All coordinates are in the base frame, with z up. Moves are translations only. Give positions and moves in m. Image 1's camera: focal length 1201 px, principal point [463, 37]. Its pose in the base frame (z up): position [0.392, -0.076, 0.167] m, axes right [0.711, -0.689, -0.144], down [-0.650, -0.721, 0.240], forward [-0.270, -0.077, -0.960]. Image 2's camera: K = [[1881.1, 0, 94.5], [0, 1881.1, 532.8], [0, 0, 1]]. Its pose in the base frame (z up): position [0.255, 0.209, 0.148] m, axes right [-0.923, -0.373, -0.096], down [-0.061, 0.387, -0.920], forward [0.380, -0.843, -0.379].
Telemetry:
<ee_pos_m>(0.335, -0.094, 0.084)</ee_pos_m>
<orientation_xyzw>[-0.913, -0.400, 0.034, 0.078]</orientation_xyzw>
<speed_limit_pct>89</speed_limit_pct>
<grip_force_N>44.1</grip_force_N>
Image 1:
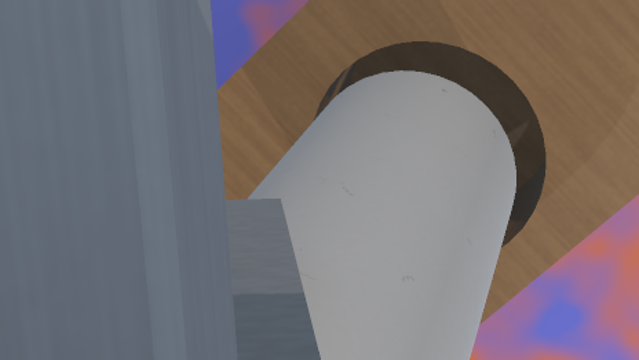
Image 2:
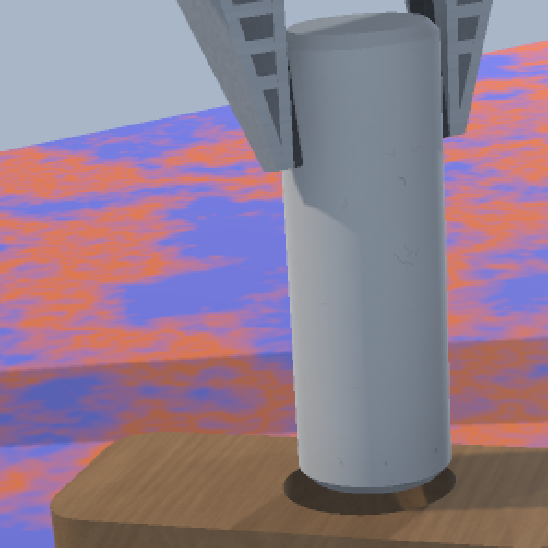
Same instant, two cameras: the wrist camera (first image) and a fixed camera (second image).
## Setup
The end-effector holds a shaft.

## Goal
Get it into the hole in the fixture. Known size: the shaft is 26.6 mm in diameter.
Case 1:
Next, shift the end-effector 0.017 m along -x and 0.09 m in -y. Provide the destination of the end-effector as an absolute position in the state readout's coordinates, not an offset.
(0.318, -0.184, 0.084)
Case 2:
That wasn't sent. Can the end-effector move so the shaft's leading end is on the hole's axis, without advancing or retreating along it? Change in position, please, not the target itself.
(0.001, 0.000, 0.000)
